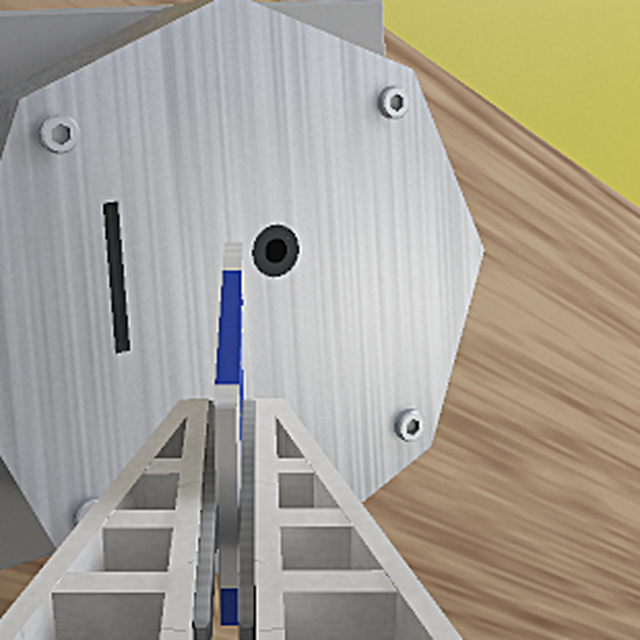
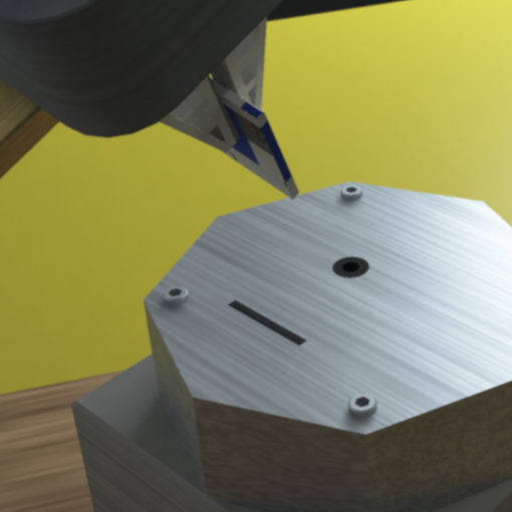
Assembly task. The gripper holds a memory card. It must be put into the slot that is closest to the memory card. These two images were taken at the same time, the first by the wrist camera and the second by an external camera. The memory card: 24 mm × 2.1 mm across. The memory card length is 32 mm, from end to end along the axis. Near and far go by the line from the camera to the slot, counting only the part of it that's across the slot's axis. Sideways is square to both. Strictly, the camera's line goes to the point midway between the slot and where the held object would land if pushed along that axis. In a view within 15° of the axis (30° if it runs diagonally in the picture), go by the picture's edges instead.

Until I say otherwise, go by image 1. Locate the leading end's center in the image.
[234, 332]
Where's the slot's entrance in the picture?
[116, 277]
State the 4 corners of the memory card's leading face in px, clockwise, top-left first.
[224, 241], [242, 241], [244, 416], [227, 416]
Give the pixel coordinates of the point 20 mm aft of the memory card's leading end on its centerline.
[231, 435]
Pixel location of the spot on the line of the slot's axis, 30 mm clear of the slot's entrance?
[190, 319]
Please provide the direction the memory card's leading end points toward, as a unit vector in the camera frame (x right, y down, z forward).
[0.00, -0.34, 0.94]
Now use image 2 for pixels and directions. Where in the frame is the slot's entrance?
[266, 322]
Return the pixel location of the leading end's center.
[255, 169]
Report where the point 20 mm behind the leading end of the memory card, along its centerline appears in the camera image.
[231, 119]
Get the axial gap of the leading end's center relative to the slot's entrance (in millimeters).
40 mm
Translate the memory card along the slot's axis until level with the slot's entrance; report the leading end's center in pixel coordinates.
[269, 318]
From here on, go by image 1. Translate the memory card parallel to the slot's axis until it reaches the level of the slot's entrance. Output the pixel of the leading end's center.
[125, 273]
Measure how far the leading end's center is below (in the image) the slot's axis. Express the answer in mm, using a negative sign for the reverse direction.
-1
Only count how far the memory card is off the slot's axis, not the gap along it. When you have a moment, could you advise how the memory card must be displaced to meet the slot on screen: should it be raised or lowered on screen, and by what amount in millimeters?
Lowered, 1 mm
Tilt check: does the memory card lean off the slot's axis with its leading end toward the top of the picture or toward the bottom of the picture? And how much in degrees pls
Up, 27.5 deg
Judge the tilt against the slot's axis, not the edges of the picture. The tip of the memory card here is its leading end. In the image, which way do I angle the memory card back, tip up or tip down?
Tip down
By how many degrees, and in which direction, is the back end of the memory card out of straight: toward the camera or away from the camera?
14.5°, toward the camera
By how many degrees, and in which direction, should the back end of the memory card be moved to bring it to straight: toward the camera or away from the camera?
14.5°, away from the camera
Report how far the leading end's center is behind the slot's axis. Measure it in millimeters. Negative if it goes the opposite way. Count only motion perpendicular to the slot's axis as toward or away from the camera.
1
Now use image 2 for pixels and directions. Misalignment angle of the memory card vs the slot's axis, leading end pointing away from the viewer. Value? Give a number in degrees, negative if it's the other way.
28.9
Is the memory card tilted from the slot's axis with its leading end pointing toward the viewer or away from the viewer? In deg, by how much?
Away, 28.9 deg
